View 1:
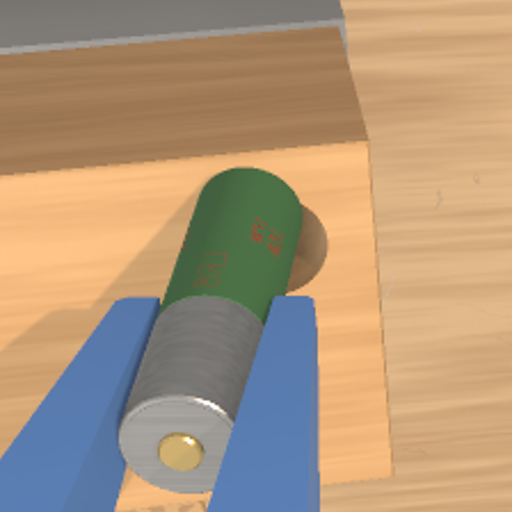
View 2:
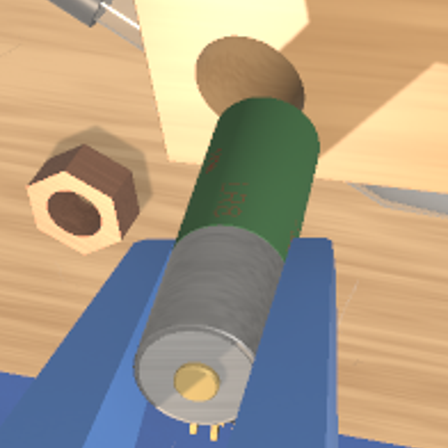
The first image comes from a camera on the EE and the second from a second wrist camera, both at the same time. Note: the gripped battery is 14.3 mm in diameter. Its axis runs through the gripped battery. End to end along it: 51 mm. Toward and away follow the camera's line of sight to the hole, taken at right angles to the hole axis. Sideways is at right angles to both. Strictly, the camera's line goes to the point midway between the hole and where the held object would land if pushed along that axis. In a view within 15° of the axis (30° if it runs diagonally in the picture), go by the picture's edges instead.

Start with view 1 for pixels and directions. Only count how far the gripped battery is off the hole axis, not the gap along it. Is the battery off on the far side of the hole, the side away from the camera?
No
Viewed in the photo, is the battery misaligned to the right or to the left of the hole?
Left
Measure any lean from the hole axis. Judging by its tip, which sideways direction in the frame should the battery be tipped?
Left
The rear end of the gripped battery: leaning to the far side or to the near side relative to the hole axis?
far side
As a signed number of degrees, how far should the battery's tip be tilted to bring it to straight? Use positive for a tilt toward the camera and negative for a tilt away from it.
-5°
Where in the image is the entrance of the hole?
(272, 247)
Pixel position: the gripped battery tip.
(250, 211)
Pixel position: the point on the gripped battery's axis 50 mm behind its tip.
(181, 447)
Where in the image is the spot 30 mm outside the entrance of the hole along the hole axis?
(286, 358)
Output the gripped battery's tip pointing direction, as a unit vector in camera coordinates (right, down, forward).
[0.03, -0.59, 0.80]
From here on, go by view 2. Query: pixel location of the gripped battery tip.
(267, 141)
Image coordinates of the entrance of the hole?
(249, 85)
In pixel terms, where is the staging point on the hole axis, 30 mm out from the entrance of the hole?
(162, 223)
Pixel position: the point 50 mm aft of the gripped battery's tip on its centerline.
(197, 378)
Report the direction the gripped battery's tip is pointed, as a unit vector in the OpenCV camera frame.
[0.03, -0.59, 0.80]
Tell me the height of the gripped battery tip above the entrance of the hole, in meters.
0.003 m
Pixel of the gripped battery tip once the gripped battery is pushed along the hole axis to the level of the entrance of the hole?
(273, 131)
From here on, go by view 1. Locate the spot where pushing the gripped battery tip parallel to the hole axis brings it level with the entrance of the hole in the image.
(249, 203)
